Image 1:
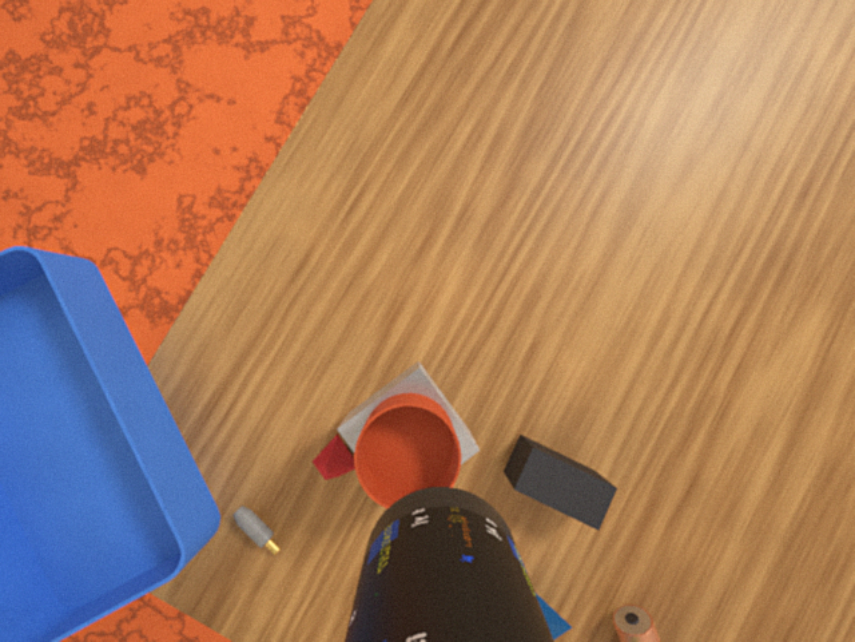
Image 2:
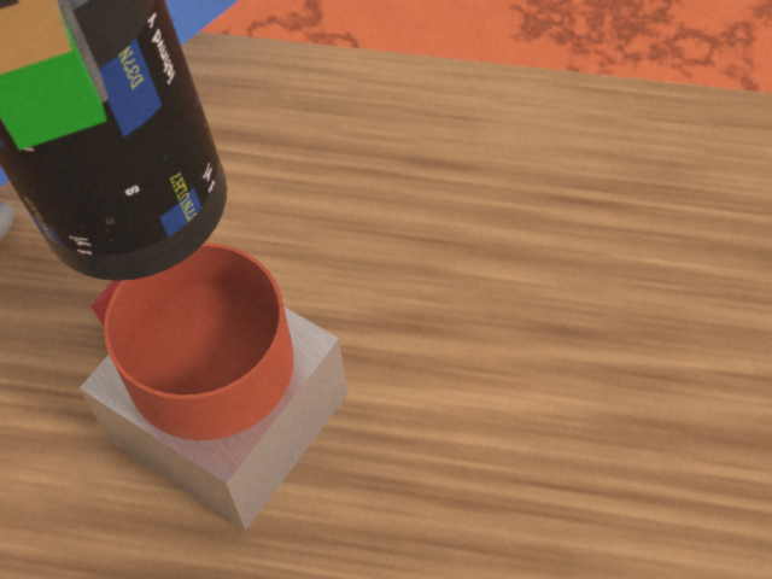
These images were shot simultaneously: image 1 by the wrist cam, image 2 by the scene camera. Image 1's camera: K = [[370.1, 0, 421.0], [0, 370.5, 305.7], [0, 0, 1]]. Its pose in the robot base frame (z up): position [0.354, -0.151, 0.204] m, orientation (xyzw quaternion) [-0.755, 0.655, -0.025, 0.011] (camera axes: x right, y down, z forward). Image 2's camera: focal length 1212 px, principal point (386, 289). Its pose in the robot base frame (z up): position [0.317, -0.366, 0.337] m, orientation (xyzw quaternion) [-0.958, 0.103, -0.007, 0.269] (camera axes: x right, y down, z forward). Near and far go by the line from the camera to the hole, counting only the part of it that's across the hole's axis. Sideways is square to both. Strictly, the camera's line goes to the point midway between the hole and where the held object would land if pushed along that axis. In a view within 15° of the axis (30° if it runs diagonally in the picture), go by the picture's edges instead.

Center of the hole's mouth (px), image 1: (408, 457)
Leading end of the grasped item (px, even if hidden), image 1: (440, 558)
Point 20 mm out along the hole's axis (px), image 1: (407, 472)
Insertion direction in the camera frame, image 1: [-0.02, 0.05, 1.00]
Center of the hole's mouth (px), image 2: (193, 317)
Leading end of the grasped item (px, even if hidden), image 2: (136, 204)
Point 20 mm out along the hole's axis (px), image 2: (182, 285)
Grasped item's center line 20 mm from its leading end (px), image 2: (114, 158)
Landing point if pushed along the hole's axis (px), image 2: (191, 351)
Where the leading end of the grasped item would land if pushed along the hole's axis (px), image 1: (429, 464)
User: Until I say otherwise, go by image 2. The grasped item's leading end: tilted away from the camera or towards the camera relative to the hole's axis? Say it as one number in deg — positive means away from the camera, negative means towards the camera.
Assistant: -1.4
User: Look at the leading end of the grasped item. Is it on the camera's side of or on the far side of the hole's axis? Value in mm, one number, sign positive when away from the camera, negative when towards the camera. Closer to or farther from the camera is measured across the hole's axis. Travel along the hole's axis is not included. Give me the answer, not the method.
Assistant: -11.6
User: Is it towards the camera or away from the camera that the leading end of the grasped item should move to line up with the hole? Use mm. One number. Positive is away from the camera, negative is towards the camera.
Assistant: 11.6
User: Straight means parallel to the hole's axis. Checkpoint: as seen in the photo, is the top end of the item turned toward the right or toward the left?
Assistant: left
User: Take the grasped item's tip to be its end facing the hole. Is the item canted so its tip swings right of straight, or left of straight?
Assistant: Right
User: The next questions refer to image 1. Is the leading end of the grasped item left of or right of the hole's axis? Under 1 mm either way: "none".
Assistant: Right
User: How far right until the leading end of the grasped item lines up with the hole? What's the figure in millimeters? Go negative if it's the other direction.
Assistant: -11.6
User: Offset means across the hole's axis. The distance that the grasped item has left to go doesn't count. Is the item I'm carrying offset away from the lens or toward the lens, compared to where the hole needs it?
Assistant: It's offset away from the lens.
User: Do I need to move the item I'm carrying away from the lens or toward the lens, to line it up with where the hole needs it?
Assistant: I need to move it toward the lens.
